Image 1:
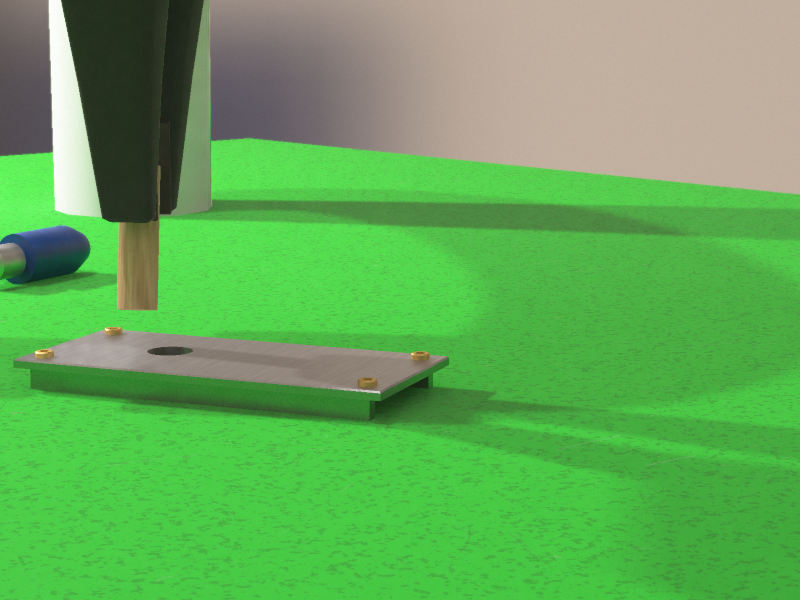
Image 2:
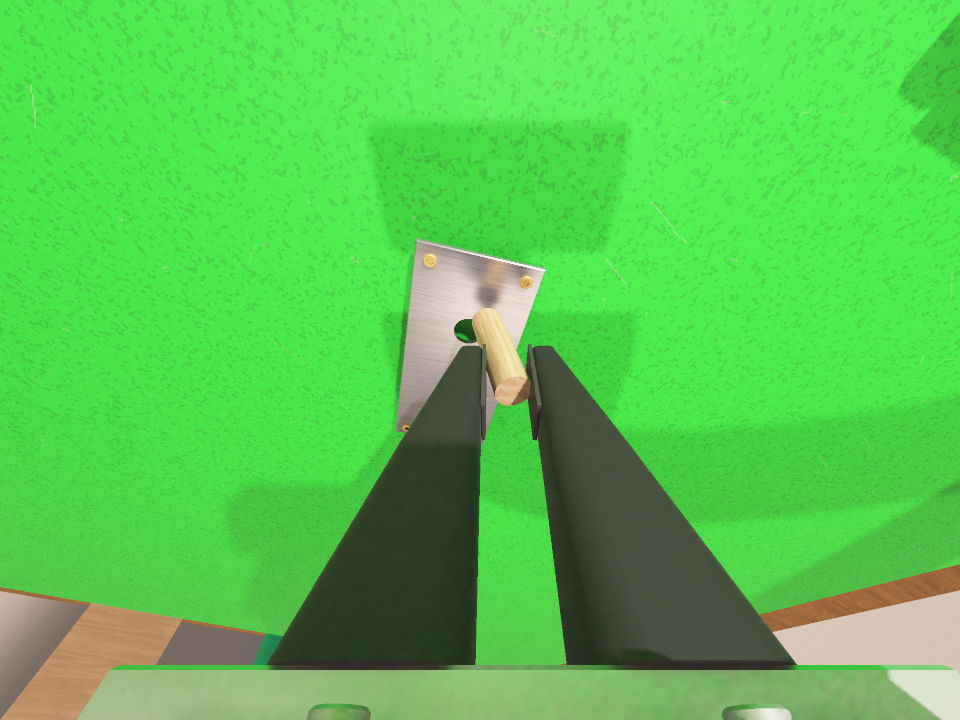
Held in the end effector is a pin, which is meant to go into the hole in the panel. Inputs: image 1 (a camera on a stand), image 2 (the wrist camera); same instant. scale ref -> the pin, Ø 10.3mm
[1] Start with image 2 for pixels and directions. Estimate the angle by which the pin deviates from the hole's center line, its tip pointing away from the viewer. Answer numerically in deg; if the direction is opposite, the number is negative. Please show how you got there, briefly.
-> Tip at (486, 321)
30 mm back along its center line: (507, 375)
If it were straight, that would be at (485, 378)
The difference has a component of 2.6 px toward the viewer
At about 2.71 px/mm, that's 2.6 / 2.71 = 1.0 mm
Its rear end leans asin(1.0 / 30) = 2° that way, so its tip points away from the viewer
Answer: 2

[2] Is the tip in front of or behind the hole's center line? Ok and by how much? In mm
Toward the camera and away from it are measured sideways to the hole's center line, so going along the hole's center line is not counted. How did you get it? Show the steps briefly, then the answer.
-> Image 2: tip at (486, 321), hole at (468, 331)
Image 1: tip at (137, 309), hole at (170, 351)
Let g be the gap along the axis, d the offset away from image 2's camera, and s the offset to the right in image 2
s ≈ 6.3 mm
In image 2 it looks -4.2 mm out along the axis: 0.56 g + 0.83 d - 0.04 s = -4.2
In image 1 it looks 10.7 mm out along the axis: 0.98 g - 0.06 d + 0.18 s = 10.7
Solving: g = 9.1 mm, d = -10.9 mm
Answer: 10.9 mm in front

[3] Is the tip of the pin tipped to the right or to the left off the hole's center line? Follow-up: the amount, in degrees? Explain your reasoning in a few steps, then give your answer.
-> Tip at (486, 321)
30 mm back along its center line: (507, 375)
If it were straight, that would be at (485, 378)
The difference has a component of 21.9 px to the right
At about 3.58 px/mm, that's 21.9 / 3.58 = 6.1 mm
Its rear end leans asin(6.1 / 30) = 12° that way, so its tip points to the left
Answer: 12 deg left
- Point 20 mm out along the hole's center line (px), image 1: (168, 272)
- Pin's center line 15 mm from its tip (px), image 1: (138, 251)
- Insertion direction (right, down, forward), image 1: [0.00, 0.99, 0.17]
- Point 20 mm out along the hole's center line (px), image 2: (465, 364)
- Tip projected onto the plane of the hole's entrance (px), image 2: (486, 308)
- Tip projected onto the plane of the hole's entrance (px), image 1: (138, 344)

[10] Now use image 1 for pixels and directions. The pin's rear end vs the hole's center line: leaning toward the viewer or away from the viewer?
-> Away

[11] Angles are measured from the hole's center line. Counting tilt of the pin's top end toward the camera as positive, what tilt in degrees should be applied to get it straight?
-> 12°
